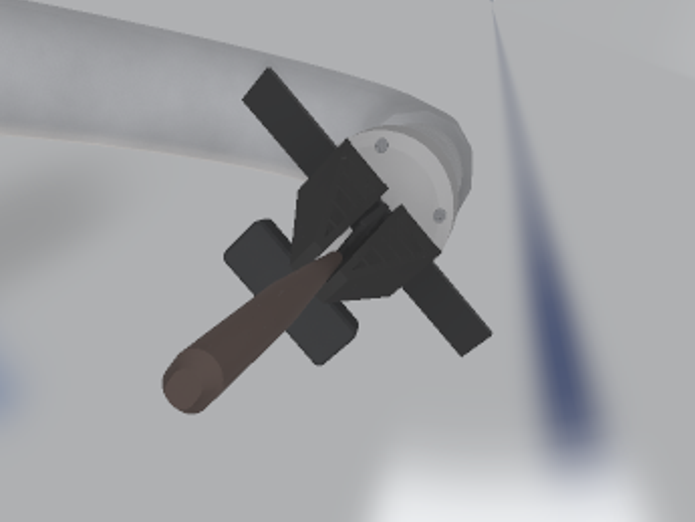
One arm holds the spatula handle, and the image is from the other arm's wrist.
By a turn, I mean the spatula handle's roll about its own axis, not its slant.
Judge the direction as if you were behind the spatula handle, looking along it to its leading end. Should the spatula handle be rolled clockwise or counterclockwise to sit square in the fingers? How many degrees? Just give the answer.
7° counterclockwise
